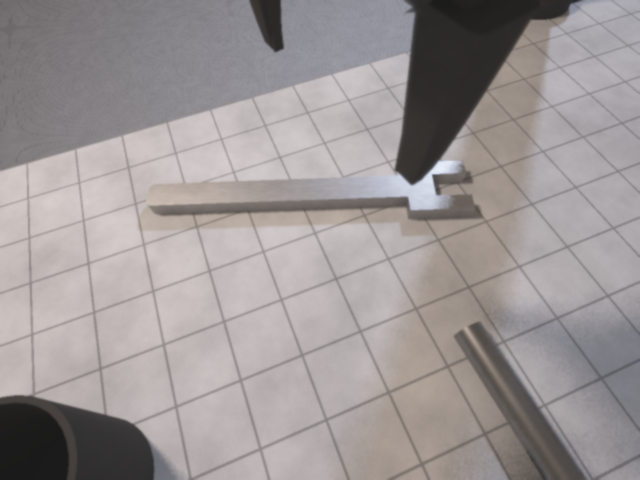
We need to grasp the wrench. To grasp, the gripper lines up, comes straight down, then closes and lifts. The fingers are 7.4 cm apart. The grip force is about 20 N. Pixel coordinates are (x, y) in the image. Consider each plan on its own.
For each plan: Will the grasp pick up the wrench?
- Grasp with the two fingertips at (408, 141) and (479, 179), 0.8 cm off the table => No
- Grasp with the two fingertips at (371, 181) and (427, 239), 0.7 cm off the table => No
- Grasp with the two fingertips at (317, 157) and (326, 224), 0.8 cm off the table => Yes
